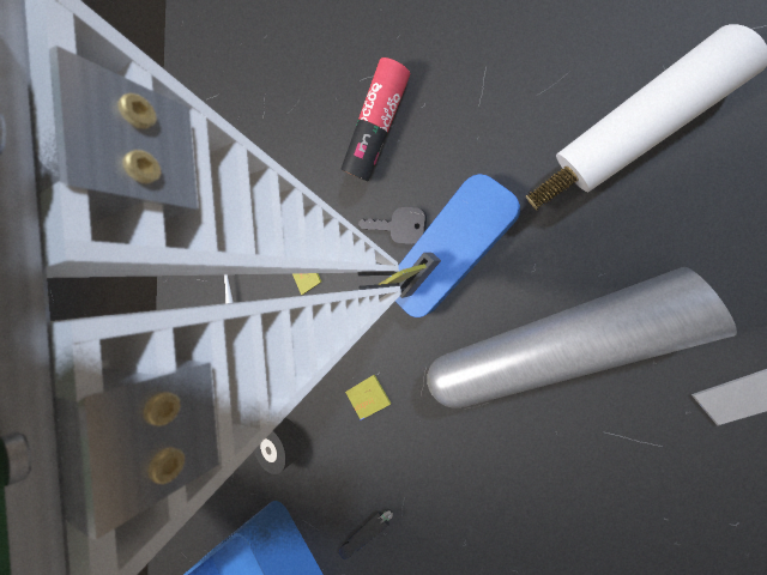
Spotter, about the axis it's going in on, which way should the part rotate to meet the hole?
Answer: Counterclockwise
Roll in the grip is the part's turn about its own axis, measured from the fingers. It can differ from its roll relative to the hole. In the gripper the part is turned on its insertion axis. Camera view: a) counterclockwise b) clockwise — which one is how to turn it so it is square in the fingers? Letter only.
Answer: b
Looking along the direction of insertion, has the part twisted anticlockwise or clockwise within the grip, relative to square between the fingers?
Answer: anticlockwise
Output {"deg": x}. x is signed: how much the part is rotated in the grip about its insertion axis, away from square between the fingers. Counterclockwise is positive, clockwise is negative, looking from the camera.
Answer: {"deg": 23}
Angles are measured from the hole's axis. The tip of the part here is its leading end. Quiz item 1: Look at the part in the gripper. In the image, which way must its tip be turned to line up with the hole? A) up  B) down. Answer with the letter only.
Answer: B
